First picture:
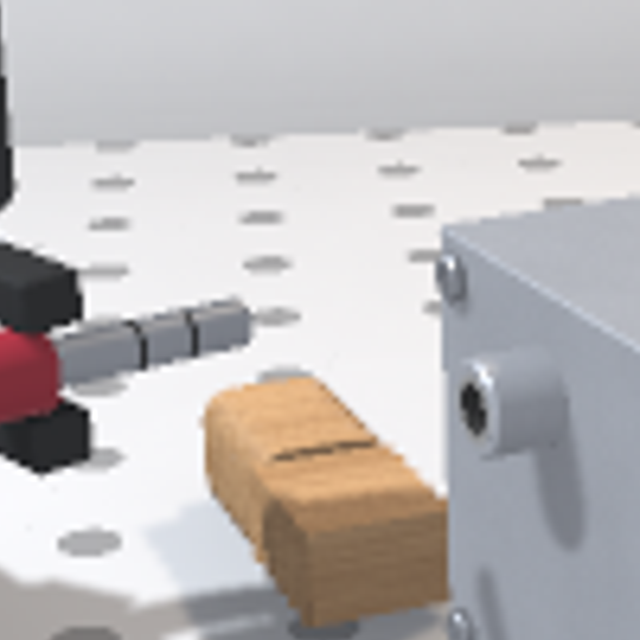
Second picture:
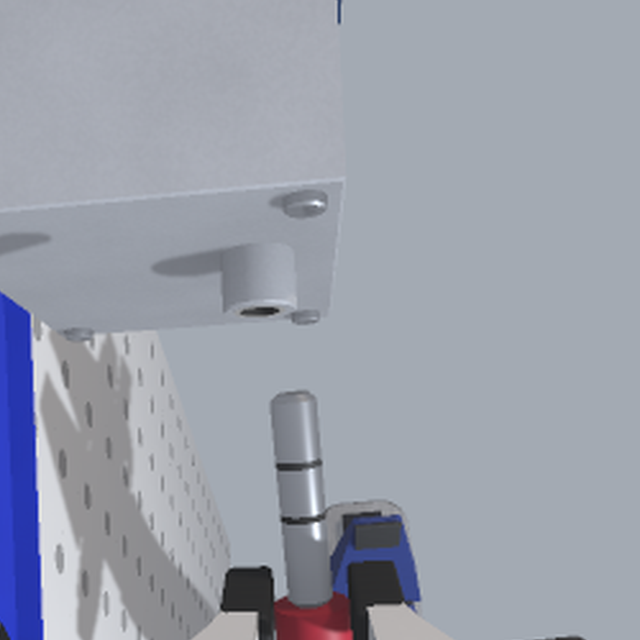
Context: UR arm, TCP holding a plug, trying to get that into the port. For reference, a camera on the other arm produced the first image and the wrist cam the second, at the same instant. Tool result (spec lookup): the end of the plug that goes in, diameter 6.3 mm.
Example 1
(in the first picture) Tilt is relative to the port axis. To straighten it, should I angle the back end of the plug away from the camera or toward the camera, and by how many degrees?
Away from the camera, 14 degrees
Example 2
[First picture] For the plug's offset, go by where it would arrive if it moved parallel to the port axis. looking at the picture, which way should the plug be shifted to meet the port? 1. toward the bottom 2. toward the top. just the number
1
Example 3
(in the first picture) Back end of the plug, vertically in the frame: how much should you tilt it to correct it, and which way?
3°, up
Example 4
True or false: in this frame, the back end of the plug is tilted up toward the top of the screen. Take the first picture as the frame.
False
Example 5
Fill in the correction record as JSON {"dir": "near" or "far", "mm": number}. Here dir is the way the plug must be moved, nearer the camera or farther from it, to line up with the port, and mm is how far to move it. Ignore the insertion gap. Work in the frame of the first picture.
{"dir": "near", "mm": 25.8}
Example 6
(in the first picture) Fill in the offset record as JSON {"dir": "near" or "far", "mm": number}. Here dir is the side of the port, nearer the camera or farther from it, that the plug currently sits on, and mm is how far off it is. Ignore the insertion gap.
{"dir": "far", "mm": 25.8}
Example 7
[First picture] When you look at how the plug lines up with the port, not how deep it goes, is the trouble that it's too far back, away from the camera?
Yes
